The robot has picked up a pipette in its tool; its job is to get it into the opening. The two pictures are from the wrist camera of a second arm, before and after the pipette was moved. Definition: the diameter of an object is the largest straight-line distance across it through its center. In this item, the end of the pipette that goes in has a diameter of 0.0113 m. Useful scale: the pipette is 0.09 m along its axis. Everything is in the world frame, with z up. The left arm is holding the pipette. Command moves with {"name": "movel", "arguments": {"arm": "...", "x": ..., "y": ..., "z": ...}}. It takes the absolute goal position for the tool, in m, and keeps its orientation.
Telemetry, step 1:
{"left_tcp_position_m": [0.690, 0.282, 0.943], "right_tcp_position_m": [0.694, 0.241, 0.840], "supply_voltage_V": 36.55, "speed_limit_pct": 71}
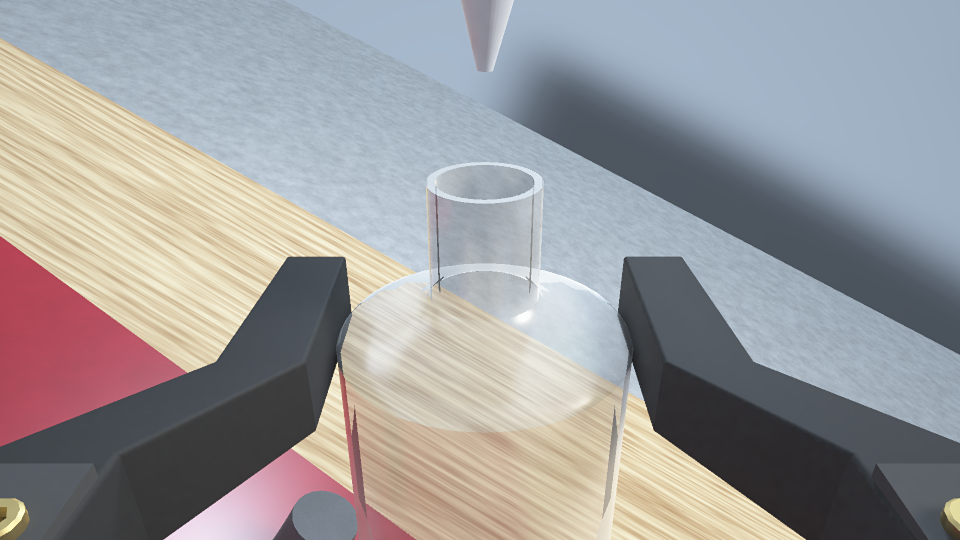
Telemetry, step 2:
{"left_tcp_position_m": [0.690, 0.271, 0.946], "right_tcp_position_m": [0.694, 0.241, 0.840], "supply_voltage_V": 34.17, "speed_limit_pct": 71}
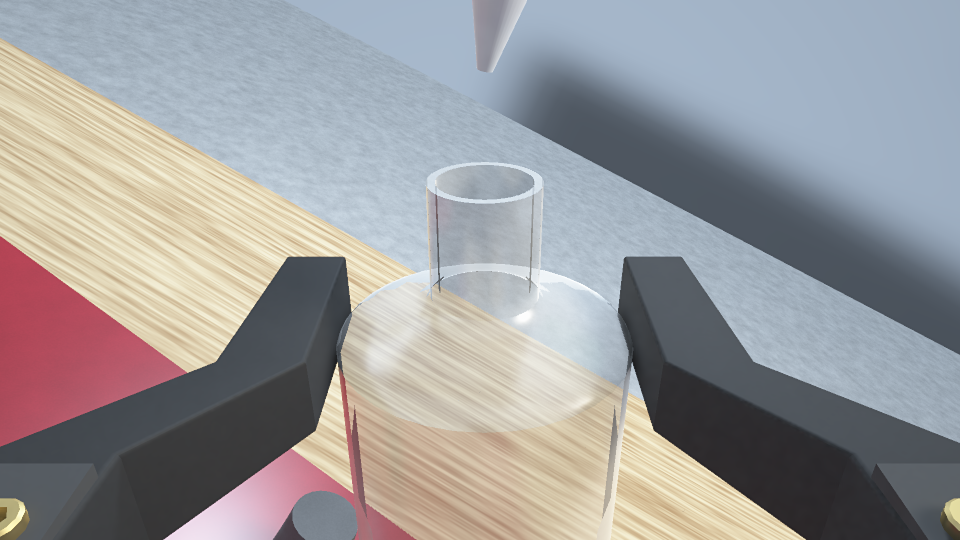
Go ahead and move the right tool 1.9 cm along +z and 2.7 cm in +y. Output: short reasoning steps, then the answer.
Now at [0.694, 0.241, 0.840]
Move by [0.000, 0.027, 0.019]
x: 0.694 + 0.000 = 0.694
y: 0.241 + 0.027 = 0.268
z: 0.840 + 0.019 = 0.859
Answer: {"name": "movel", "arguments": {"arm": "right", "x": 0.694, "y": 0.268, "z": 0.859}}
